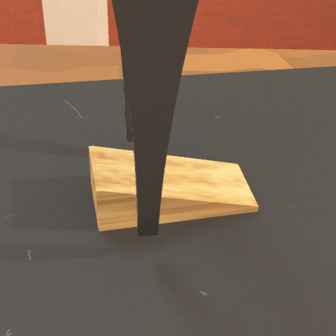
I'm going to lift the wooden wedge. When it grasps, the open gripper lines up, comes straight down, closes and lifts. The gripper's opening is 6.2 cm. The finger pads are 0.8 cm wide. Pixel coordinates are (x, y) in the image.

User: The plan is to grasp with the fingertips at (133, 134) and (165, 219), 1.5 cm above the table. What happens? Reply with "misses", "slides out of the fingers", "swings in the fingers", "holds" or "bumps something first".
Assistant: holds
